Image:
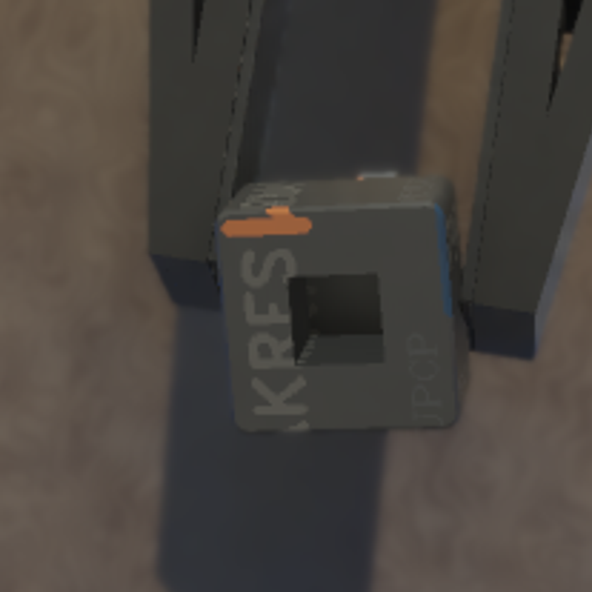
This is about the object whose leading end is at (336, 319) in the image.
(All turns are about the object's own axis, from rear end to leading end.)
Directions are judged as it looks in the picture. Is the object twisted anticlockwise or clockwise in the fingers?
Anticlockwise
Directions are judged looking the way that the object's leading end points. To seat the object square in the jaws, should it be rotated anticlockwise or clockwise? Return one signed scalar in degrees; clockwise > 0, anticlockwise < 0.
-11.2
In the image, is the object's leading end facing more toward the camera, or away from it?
Toward
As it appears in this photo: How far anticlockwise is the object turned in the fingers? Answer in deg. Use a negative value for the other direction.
11.2
